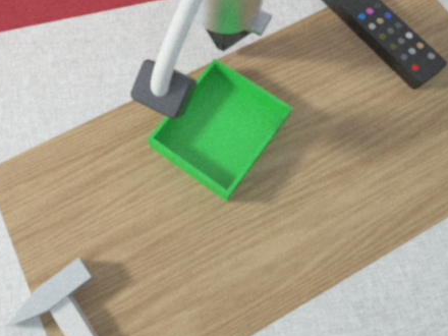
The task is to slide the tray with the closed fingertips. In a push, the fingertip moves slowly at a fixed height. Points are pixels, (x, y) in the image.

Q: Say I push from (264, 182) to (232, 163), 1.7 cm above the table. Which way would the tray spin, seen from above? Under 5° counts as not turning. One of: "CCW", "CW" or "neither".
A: CW

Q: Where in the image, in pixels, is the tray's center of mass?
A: (220, 129)
